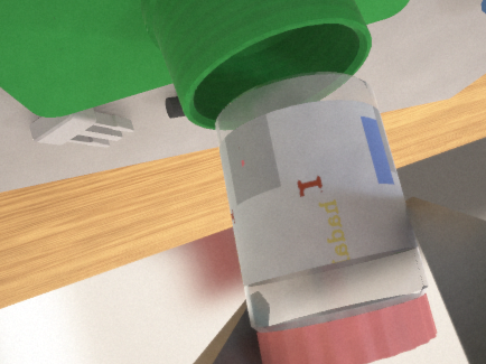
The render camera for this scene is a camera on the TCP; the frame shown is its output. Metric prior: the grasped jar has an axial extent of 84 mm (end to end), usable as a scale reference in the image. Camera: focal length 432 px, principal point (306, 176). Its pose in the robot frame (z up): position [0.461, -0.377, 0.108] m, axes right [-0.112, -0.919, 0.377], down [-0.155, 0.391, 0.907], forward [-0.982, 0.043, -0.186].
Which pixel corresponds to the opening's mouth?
(281, 83)
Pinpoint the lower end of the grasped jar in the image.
(294, 110)
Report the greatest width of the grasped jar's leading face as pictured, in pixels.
150 px
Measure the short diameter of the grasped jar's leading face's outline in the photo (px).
60 px
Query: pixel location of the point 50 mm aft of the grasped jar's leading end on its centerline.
(325, 246)
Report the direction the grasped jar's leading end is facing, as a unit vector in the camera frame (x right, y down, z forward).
[-0.22, -0.94, 0.25]
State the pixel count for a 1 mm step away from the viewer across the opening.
1.2
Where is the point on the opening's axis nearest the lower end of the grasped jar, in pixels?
(288, 102)
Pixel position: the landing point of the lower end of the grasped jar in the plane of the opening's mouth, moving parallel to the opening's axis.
(287, 93)
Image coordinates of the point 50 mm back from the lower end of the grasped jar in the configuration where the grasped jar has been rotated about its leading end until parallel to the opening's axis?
(349, 239)
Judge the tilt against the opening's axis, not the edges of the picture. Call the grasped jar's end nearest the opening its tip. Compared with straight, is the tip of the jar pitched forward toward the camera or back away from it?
The tip is pitched back away from the camera.
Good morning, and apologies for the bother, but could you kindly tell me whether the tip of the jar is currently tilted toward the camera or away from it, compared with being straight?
Away
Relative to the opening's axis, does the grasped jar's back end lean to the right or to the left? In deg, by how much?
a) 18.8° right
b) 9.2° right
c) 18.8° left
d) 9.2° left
d
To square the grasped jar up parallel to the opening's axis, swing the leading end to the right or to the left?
Left
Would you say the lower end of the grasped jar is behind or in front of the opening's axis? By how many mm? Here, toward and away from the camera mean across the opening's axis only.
Behind, 9.8 mm
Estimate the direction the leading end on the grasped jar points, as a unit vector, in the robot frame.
[-0.07, -0.16, -0.98]
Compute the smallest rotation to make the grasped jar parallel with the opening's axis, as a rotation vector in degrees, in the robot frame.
[9, -4, 0]
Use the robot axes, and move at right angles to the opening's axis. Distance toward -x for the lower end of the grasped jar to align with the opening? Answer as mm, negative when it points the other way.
-9.8
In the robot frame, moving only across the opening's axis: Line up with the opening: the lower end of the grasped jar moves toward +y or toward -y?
+y
